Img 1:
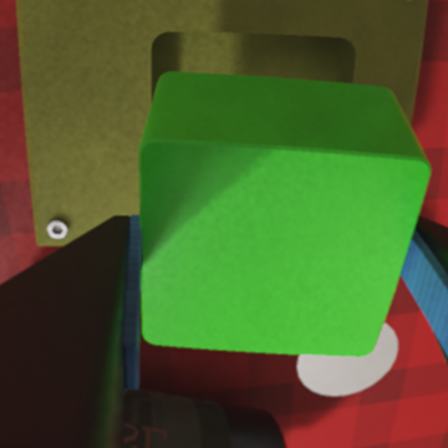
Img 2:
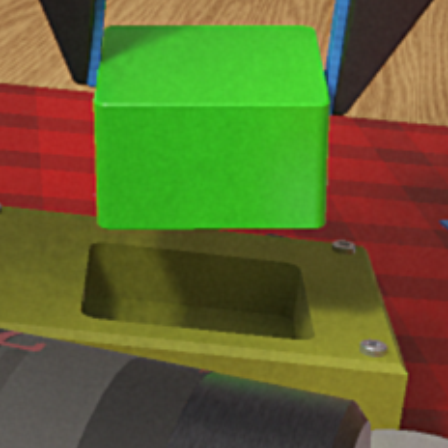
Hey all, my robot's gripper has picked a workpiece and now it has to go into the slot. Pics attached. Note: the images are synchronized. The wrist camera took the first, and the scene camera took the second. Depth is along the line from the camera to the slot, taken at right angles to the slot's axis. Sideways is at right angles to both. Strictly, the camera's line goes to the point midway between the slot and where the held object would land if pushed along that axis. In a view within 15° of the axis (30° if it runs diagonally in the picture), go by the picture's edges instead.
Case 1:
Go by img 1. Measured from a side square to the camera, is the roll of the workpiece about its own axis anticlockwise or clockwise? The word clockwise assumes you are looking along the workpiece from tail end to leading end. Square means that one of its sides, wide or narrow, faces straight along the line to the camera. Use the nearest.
Clockwise
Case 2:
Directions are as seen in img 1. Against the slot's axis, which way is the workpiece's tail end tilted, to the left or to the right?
Left
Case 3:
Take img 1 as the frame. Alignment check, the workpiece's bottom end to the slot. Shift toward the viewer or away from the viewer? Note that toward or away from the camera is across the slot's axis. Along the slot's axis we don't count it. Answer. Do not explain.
Toward
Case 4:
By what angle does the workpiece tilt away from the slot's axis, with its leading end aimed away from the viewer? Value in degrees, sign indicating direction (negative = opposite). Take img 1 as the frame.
-4
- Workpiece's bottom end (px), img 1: (268,179)
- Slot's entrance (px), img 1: (251,131)
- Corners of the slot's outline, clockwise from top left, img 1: (151,31), (357,38), (334,219), (151,220)
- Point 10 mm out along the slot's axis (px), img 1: (259,150)
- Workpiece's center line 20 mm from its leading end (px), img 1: (273,254)
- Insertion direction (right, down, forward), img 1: [0.00, -0.47, 0.88]
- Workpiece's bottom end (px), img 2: (210,182)
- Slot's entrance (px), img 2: (197,288)
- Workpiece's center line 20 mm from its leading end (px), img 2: (211,75)
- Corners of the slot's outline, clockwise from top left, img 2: (90,240), (299,263), (316,342), (79,317)
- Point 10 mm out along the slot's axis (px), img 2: (203,236)
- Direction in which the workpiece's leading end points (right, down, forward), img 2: [-0.02, 0.89, 0.45]
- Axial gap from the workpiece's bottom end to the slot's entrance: 20 mm
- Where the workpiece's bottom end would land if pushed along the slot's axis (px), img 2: (196,290)
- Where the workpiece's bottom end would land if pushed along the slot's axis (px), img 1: (250,137)
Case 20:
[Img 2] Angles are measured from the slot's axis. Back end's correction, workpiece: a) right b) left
a
